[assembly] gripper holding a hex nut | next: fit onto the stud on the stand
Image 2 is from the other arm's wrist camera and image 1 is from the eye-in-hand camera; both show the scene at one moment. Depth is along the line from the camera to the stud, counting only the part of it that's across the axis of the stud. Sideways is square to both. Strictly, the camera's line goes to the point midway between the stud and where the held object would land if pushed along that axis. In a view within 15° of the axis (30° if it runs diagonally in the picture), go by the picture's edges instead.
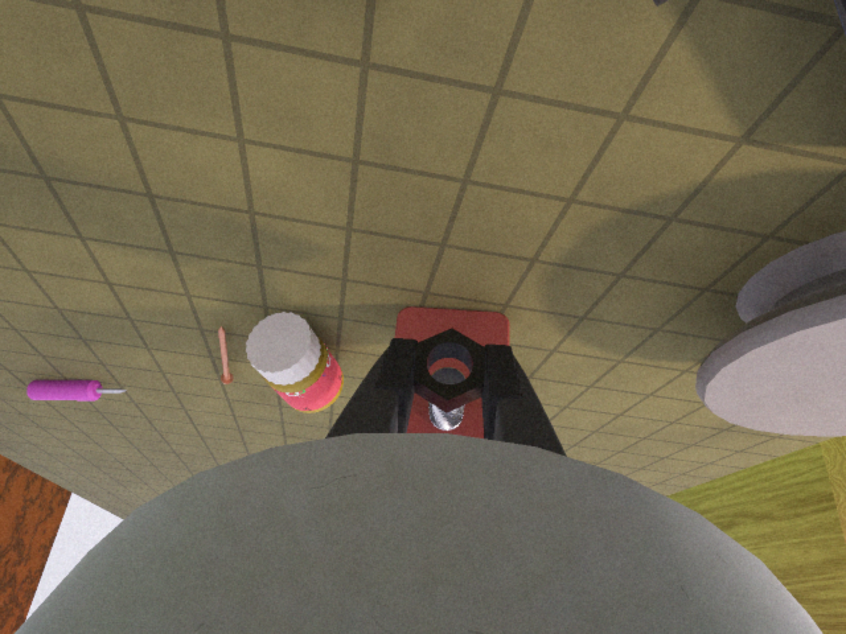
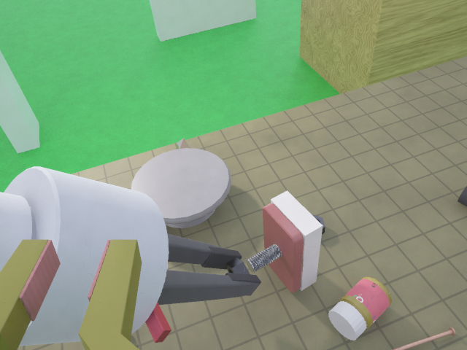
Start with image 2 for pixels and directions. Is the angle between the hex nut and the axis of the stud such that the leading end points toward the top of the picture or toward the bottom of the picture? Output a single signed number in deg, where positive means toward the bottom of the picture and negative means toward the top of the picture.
-0.1
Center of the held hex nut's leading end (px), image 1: (448, 377)
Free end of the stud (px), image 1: (447, 384)
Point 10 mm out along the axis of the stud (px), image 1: (448, 370)
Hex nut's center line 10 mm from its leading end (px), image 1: (449, 363)
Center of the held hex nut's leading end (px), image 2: (244, 269)
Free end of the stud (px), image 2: (249, 266)
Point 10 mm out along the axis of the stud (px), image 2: (239, 272)
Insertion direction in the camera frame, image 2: [0.85, -0.41, 0.32]
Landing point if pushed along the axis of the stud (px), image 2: (249, 266)
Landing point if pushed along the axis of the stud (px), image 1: (448, 384)

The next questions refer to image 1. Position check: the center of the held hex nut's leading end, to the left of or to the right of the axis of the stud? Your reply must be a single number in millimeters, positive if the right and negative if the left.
0.2
